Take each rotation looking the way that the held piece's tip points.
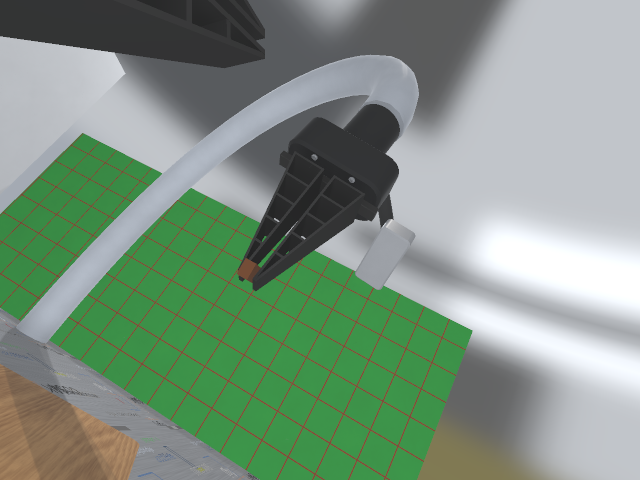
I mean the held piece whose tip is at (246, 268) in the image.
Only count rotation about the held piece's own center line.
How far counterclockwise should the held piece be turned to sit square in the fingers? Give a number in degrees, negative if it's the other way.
5

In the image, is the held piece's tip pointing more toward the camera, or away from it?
toward
